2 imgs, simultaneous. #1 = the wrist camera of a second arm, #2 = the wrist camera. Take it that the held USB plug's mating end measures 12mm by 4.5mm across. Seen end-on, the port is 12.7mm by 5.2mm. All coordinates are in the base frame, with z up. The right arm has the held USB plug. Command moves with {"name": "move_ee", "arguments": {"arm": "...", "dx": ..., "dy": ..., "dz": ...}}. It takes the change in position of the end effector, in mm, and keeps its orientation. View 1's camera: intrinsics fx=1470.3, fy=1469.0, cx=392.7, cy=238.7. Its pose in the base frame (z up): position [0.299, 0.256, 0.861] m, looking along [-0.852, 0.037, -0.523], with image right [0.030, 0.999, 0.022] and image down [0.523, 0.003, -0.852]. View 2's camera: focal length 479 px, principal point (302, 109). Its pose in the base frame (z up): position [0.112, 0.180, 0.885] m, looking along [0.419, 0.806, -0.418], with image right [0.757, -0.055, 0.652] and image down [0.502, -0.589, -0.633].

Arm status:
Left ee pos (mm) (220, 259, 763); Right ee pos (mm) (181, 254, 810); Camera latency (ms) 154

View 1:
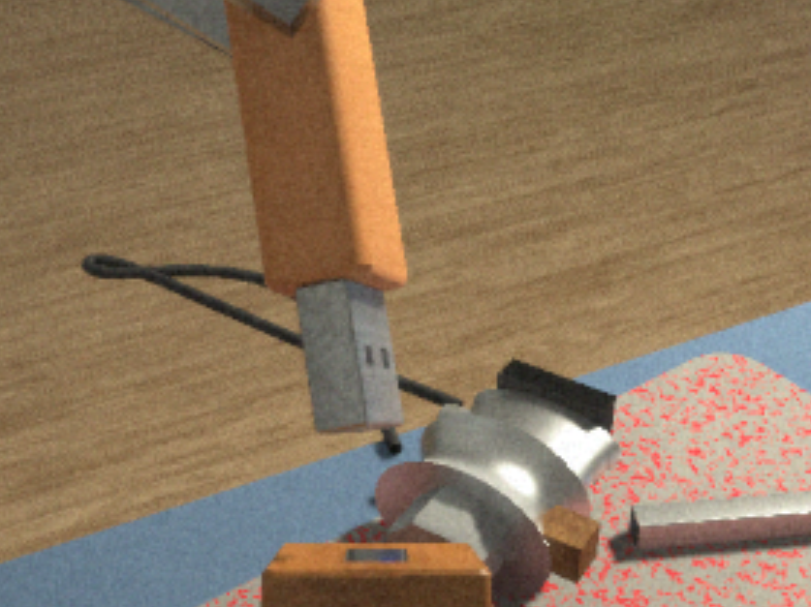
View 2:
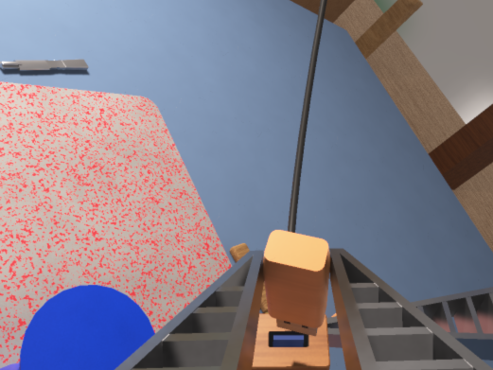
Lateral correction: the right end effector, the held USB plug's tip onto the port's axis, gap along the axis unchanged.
{"name": "move_ee", "arguments": {"arm": "right", "dx": -2, "dy": 1, "dz": -2}}
